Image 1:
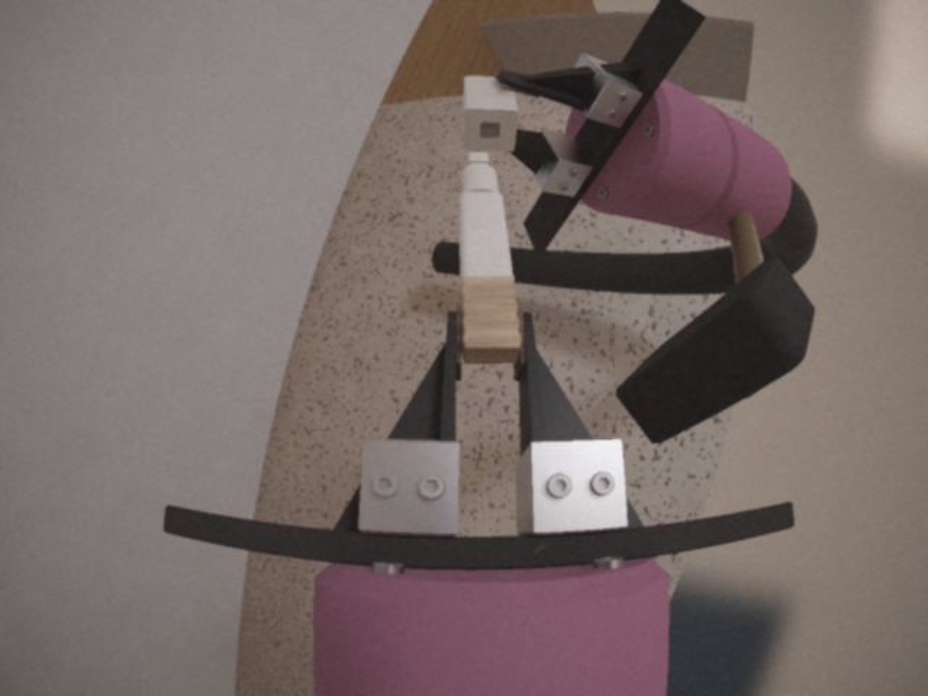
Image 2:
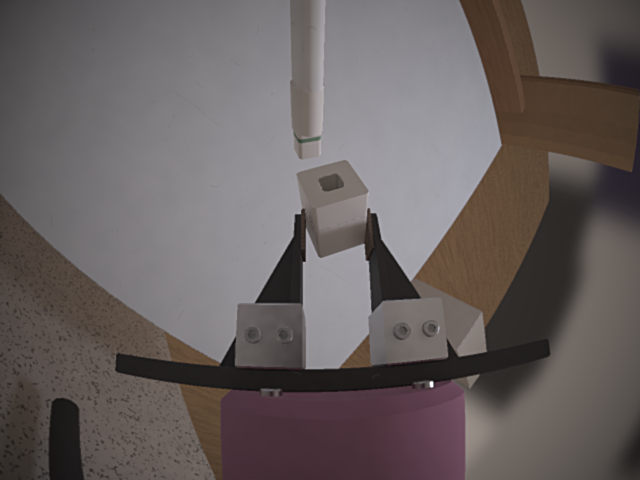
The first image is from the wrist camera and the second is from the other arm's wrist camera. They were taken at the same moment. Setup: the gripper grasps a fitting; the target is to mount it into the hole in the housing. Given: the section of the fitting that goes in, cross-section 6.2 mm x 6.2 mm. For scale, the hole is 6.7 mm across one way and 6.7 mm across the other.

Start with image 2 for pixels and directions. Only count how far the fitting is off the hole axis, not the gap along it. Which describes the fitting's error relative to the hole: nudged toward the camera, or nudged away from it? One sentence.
It's nudged away from the camera.

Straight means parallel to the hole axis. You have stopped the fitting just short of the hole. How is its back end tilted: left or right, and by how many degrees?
Right, 5°

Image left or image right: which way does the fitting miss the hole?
Image left

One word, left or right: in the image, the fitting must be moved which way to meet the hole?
right

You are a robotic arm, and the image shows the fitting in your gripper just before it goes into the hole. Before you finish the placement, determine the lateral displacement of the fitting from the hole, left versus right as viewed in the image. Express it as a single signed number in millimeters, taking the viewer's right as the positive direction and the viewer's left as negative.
-6.0 mm
